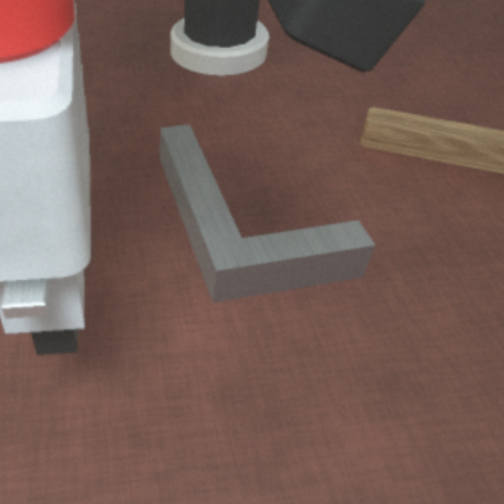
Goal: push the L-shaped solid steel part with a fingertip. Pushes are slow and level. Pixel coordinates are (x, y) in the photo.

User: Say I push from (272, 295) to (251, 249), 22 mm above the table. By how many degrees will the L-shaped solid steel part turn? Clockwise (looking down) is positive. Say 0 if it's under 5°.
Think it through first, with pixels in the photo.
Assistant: In the photo, it goes mostly up.
The center of mass is at (232, 221). Projected to the push's height, it's at (233, 211).
The push's line passes through the center of mass.
Pushing up, through the center of mass, slides it with almost no turn.
Answer: 0
